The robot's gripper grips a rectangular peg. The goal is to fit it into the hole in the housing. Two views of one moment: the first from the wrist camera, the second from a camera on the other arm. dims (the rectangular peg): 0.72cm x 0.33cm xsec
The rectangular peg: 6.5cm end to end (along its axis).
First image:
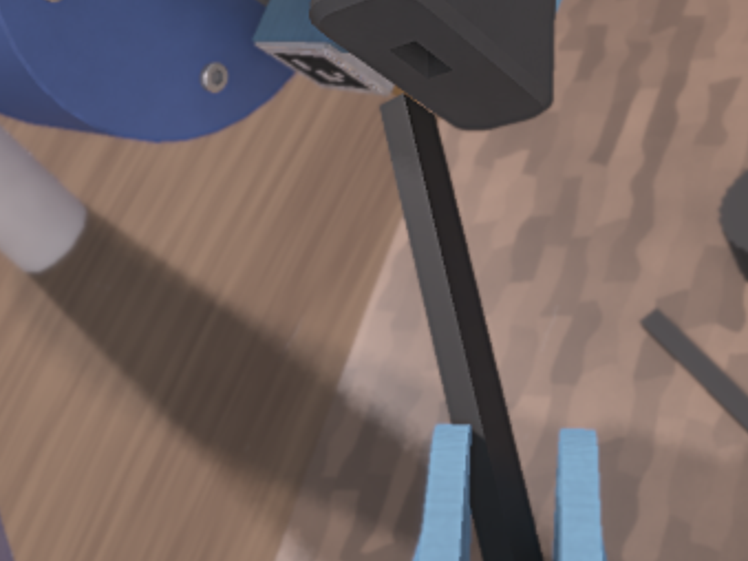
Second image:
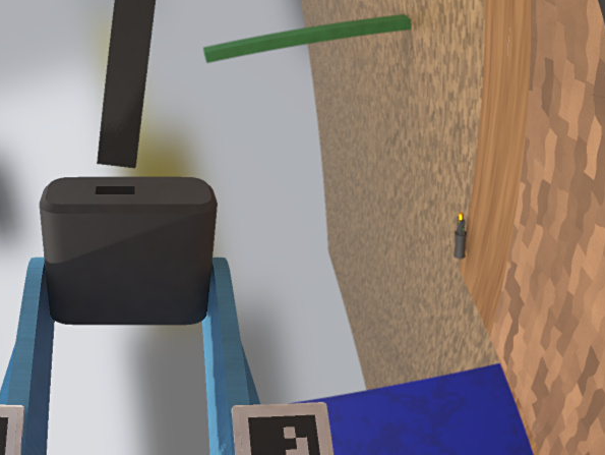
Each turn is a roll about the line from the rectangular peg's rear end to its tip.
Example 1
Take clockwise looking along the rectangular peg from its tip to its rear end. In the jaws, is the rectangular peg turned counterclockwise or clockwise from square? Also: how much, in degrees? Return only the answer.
clockwise, 27.4°
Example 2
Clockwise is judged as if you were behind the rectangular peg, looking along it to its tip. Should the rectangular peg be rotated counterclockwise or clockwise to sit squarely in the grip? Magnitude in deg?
clockwise, 27.4°
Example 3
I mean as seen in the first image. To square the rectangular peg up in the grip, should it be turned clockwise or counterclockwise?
clockwise
